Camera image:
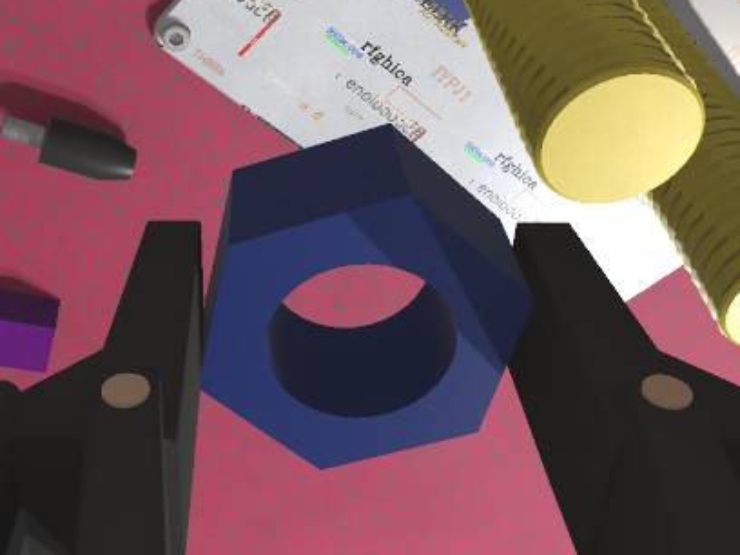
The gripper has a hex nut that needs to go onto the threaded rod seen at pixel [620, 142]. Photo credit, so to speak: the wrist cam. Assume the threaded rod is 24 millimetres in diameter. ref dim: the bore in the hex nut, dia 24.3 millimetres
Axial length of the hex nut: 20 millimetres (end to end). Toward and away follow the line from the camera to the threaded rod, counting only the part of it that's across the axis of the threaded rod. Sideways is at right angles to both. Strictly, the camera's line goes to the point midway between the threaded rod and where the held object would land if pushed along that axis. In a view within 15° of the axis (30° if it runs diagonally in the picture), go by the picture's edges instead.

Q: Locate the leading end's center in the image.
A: (348, 259)
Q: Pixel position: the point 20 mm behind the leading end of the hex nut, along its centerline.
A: (360, 343)
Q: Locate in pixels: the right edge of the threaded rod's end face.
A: (701, 114)
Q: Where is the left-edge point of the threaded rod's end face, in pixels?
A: (542, 168)
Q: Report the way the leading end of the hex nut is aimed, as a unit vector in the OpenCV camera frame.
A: [0.00, -0.52, 0.85]
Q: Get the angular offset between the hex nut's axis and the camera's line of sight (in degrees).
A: 32°
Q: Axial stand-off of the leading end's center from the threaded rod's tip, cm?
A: 0.39 cm
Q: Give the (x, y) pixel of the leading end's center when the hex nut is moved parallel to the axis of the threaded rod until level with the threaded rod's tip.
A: (345, 242)
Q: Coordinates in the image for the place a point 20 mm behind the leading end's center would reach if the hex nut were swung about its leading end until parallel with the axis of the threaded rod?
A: (365, 364)
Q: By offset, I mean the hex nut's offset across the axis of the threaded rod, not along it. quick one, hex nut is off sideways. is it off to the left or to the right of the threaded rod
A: to the left
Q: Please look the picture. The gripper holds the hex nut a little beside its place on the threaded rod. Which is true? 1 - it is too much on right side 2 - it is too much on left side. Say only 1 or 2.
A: 2
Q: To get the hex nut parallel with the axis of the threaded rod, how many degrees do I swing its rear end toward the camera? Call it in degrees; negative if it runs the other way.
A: -11
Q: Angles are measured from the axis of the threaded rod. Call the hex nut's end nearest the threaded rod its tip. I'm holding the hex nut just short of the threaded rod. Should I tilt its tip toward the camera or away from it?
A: Toward the camera.
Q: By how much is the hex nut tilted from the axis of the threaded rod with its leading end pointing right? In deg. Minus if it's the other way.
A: -2
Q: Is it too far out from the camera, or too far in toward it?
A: Too far out from the camera, 1.2 mm.
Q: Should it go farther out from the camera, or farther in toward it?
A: Farther in toward the camera, 1.2 mm.
